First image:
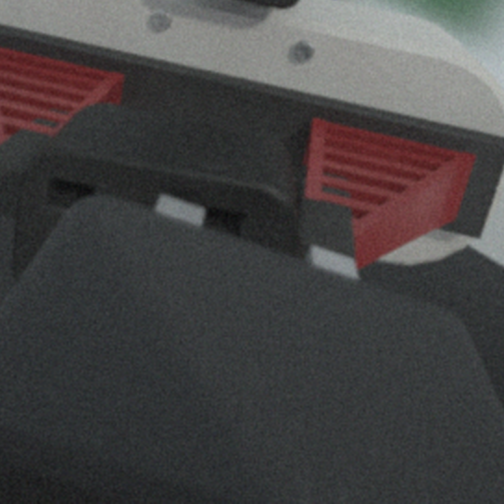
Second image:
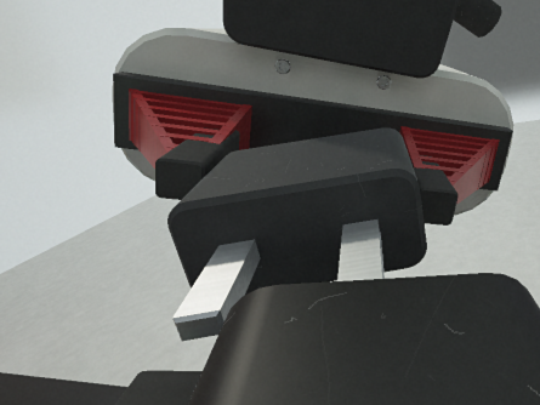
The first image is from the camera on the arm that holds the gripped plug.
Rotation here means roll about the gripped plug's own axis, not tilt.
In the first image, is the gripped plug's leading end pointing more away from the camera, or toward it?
Away

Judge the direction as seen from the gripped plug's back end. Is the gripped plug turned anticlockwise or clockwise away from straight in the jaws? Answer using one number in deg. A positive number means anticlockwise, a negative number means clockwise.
-17.8

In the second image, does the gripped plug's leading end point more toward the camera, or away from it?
Toward
